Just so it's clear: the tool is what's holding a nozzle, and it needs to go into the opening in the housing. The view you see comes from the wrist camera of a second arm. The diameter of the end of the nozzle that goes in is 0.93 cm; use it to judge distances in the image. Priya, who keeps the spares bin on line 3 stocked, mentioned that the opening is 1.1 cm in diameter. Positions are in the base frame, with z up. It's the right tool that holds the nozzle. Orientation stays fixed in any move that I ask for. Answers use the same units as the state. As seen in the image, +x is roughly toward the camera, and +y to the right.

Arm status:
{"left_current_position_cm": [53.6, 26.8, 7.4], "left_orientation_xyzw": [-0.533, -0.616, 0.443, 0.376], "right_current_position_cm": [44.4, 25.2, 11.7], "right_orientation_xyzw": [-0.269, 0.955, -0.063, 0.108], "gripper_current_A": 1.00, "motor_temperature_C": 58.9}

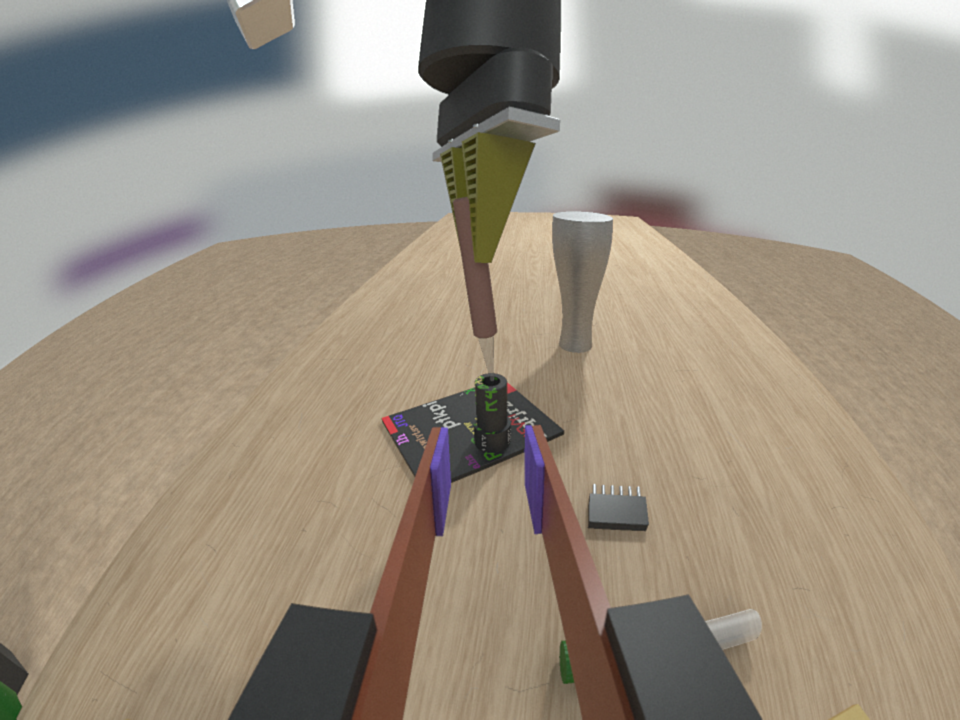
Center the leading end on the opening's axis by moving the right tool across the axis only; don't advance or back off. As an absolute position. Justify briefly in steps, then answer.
Now at [44.4, 25.2, 11.7]
Move by [0.1, -0.1, 0.0]
x: 44.4 + 0.1 = 44.5
y: 25.2 - 0.1 = 25.1
z: 11.7 + 0.0 = 11.7
=> [44.5, 25.1, 11.7]
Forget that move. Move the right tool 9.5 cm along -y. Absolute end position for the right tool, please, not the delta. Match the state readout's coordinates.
[44.4, 15.7, 11.7]
